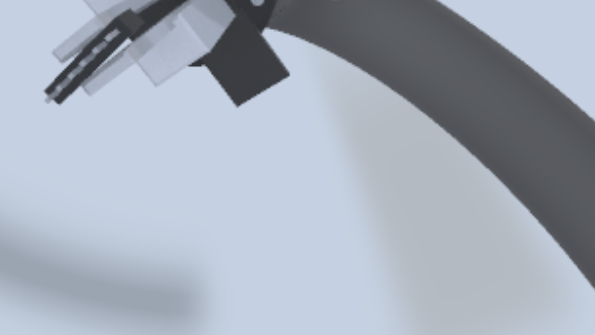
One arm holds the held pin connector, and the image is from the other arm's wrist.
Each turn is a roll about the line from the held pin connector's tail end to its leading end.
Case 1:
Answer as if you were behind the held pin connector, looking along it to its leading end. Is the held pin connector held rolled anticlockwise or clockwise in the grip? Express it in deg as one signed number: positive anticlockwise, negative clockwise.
-7
